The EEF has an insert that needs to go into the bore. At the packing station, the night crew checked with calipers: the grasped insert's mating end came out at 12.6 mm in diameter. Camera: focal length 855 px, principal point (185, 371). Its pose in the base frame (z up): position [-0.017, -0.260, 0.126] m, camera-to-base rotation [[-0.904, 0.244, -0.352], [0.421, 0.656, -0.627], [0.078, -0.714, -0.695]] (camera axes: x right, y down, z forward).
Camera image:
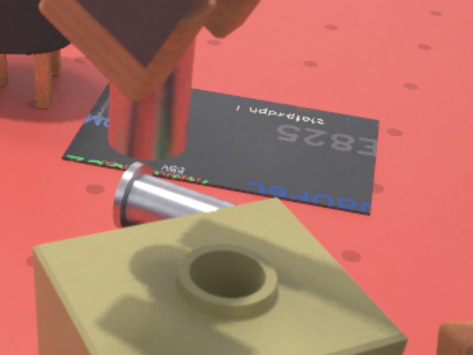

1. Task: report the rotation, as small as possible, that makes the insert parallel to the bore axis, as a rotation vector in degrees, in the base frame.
[0, 1, 0]
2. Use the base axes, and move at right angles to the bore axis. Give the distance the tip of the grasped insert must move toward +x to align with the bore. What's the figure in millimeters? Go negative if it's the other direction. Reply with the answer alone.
-9.7
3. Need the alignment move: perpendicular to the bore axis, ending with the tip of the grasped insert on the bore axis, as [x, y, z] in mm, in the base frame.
[-9.7, 14.4, 0.0]
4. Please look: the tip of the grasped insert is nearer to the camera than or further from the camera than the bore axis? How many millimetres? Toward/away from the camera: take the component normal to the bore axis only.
8.1 mm further
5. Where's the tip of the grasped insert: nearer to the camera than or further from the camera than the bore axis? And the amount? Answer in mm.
8.1 mm further
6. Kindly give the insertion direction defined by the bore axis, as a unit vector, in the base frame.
[0.00, 0.00, -1.00]
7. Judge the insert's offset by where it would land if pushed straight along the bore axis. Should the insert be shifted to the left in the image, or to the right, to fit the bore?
It should be shifted to the right.
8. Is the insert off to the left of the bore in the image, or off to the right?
It's off to the left.
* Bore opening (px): (227, 273)
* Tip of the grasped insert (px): (147, 140)
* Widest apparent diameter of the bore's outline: 77 px
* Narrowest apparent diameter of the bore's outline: 47 px
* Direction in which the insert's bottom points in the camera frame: [-0.08, 0.72, 0.69]
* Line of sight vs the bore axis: 53 degrees
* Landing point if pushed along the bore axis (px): (142, 237)
